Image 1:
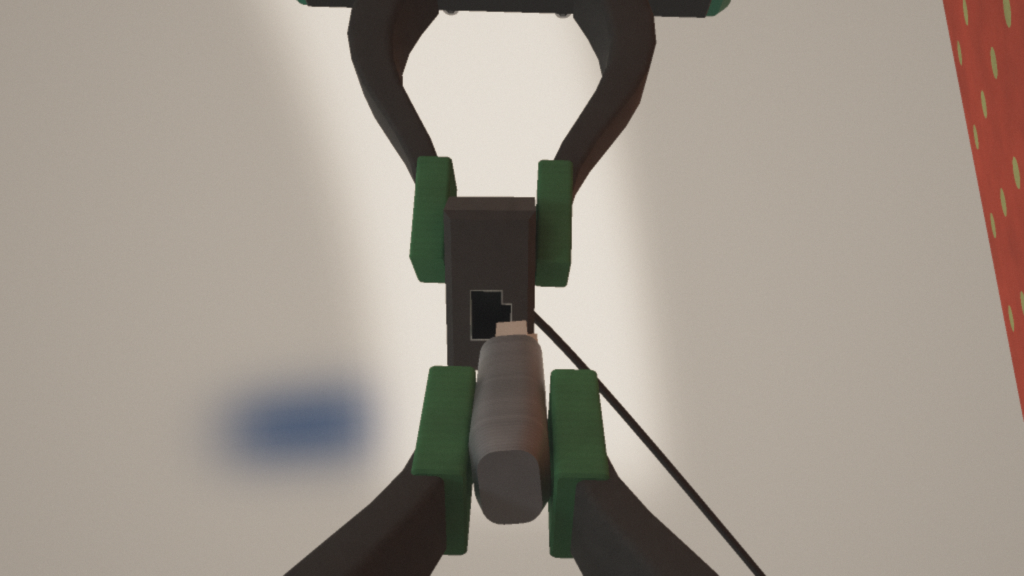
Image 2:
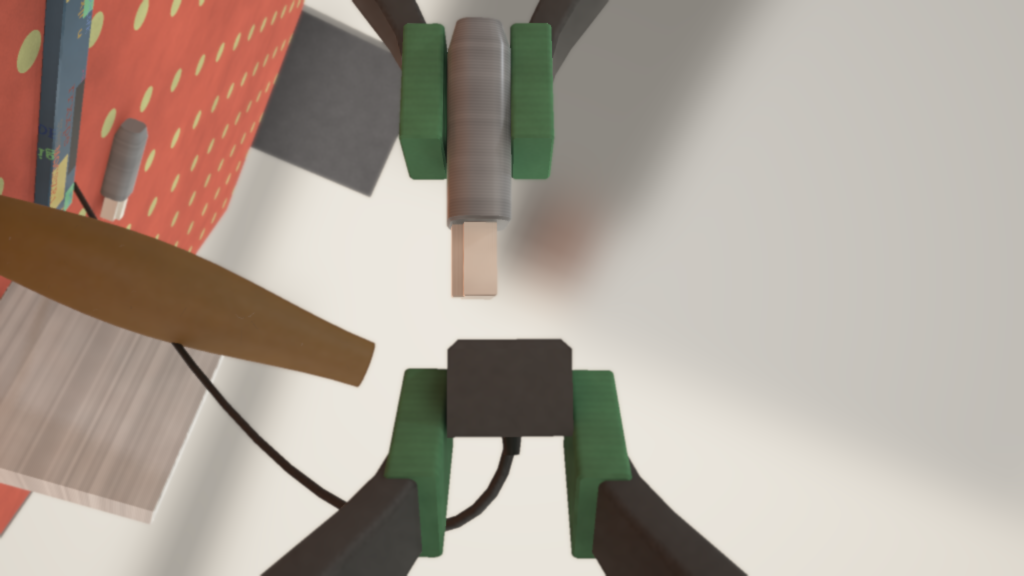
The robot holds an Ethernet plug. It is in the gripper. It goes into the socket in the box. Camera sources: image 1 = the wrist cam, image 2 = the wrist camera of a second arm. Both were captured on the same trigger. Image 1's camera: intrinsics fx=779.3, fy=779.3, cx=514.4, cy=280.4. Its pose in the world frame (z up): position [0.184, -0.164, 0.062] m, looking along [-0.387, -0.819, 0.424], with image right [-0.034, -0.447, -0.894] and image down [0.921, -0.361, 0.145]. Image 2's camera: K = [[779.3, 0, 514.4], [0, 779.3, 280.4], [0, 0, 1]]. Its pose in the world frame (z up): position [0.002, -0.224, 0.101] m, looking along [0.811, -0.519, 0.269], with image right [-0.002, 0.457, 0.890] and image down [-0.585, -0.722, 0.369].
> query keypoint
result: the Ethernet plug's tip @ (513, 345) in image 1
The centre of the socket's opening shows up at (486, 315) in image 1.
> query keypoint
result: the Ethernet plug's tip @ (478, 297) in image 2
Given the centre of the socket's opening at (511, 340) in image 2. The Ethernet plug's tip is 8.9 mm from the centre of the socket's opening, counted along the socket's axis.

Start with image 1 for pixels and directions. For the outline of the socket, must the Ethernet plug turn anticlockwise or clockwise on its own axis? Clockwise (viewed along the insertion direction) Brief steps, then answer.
Across its tip, its midline runs from (494, 346) to (533, 343)
Matched to the socket, that would run from (494, 344) to (533, 345)
So it's rolled about 6° anticlockwise
Answer: Clockwise

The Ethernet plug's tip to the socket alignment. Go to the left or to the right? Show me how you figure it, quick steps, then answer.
Tip at (513, 345), socket at (486, 315)
Gap along the axis ≈ 8.9 mm
Pushed straight in, it lands at (514, 330)
Its miss has a component of 28.8 px to the right
Scale that way ≈ 4.24 px/mm
Offset = 28.8 / 4.24 = 6.8 mm
Answer: Left

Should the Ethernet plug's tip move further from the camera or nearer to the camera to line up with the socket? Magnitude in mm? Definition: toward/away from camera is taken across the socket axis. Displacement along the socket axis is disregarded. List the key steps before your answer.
Image 1: tip at (513, 345), socket at (486, 315)
Image 2: tip at (478, 297), socket at (511, 340)
Let g be the gap along the axis, d the offset away from image 1's camera, and s the offset to the right in image 1
s ≈ 6.8 mm
In image 1 it looks 5.9 mm out along the axis: 0.36 g + 0.93 d - 0.05 s = 5.9
In image 2 it looks 8.9 mm out along the axis: 1.0 g - 0.02 d = 8.9
Solving: g = 9.0 mm, d = 3.2 mm
Answer: Nearer, 3.2 mm

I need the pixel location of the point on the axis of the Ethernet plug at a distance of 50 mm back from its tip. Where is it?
(510, 464)

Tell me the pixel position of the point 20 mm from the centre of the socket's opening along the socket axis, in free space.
(482, 349)

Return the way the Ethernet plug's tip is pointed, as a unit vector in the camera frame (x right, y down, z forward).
[0.01, -0.31, 0.95]

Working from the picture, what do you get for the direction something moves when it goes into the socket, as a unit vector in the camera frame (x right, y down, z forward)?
[0.01, -0.31, 0.95]

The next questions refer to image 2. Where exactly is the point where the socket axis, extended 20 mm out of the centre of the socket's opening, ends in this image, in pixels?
(510, 241)

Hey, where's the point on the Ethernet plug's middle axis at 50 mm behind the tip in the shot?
(477, 61)

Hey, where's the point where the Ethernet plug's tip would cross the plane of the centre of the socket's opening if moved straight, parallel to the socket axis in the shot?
(478, 341)

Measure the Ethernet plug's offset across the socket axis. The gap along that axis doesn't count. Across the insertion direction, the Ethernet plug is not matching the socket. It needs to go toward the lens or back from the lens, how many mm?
Toward the lens, 3.7 mm.

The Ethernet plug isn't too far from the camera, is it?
Yes, it is.
